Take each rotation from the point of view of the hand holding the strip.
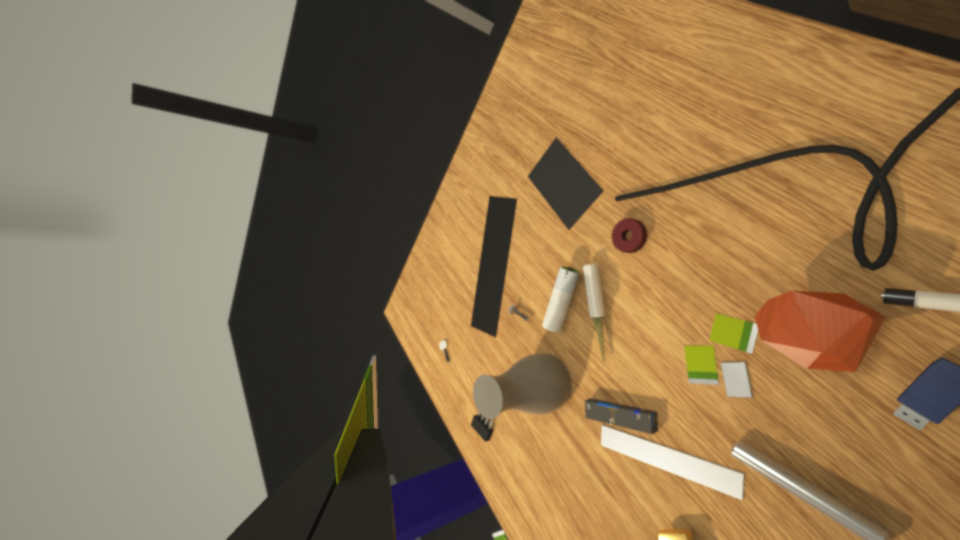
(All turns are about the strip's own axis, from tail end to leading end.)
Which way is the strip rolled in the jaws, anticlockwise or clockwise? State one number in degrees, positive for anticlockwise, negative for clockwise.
-6
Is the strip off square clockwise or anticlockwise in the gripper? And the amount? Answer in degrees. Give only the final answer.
6° clockwise
